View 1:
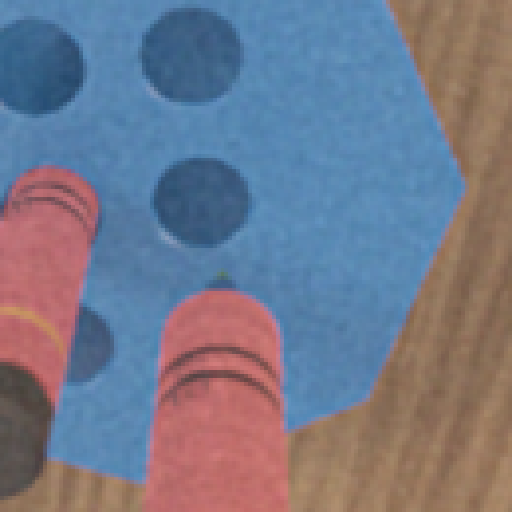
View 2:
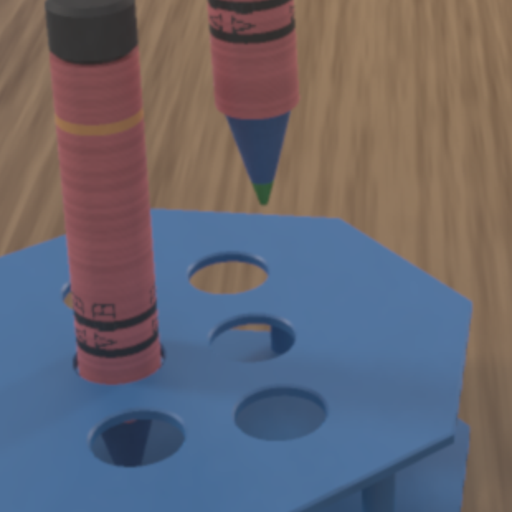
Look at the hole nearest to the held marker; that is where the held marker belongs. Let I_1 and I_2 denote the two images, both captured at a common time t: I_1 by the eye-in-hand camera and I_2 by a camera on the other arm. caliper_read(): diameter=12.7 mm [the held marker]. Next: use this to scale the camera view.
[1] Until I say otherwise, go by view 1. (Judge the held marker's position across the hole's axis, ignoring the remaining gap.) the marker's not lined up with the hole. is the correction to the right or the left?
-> to the left
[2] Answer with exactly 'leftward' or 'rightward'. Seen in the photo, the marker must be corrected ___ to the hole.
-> leftward
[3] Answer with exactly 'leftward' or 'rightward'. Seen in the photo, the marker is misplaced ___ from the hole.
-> rightward
